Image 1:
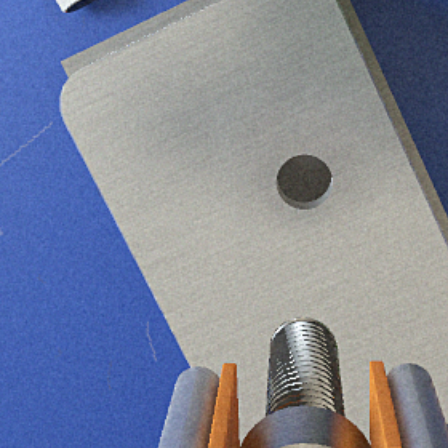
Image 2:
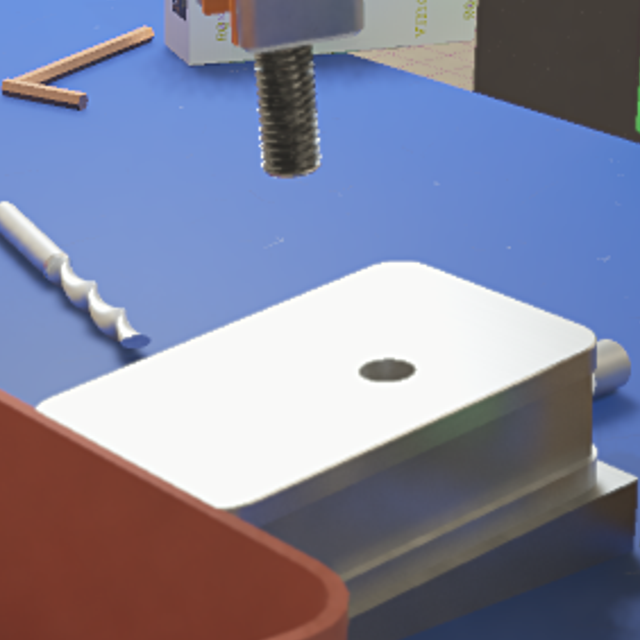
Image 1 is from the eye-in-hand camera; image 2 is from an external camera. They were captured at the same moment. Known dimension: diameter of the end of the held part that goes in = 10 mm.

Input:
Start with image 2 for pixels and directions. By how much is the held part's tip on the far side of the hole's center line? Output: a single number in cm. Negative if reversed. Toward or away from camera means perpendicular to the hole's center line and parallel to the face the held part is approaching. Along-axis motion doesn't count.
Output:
-0.37

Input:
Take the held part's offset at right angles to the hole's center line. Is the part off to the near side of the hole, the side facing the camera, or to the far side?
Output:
near
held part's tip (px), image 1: (303, 347)
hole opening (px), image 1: (304, 182)
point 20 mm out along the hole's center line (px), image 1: (305, 210)
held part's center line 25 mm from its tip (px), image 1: (305, 435)
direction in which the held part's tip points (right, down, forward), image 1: [0.04, -0.22, 0.98]
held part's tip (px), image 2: (291, 168)
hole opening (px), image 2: (387, 370)
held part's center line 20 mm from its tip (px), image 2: (283, 55)
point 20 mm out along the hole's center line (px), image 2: (383, 265)
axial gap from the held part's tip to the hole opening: 4.03 cm
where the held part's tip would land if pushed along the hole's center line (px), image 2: (303, 383)
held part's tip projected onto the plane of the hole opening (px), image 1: (301, 260)

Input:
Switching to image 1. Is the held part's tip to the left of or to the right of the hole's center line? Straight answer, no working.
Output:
left

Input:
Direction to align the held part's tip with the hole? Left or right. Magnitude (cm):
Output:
right, 0.11 cm
